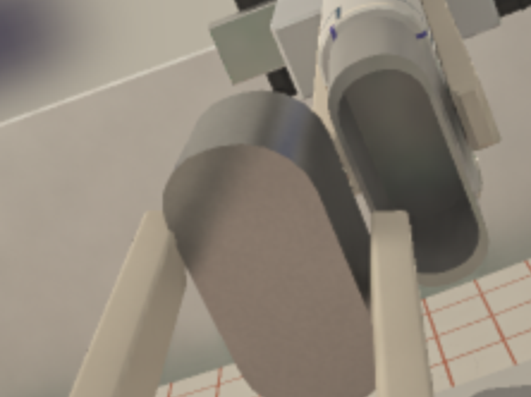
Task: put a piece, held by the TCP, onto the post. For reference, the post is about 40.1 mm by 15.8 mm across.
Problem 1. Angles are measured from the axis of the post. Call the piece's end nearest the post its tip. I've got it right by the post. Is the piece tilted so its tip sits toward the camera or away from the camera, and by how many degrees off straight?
Tip toward the camera, 6°

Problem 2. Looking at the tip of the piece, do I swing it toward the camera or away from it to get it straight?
Away

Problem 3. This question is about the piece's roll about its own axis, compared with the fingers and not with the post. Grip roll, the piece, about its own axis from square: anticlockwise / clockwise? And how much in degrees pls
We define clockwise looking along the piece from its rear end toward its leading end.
Anticlockwise, 19°

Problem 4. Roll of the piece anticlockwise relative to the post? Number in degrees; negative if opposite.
-2

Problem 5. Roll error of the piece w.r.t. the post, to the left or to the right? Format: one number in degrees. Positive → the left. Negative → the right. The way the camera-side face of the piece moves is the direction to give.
-2

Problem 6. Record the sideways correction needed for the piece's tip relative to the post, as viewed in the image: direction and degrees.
Left, 5°

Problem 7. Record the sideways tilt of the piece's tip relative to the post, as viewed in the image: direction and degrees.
Right, 5°

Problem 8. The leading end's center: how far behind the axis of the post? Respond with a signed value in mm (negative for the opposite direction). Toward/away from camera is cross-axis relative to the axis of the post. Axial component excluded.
5.8

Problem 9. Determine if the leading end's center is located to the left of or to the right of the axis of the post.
Left

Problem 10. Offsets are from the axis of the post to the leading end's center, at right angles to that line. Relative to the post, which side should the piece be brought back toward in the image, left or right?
Right

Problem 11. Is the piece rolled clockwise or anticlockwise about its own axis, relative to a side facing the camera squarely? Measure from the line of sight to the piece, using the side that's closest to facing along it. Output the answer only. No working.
Anticlockwise
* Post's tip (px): (410, 176)
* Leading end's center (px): (292, 225)
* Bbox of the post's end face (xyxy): [329, 55, 487, 285]
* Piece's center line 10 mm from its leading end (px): (283, 262)
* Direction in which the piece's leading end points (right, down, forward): [0.06, -0.32, 0.94]
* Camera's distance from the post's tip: 15.6 cm
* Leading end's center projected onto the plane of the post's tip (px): (294, 213)
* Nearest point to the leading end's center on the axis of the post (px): (412, 187)
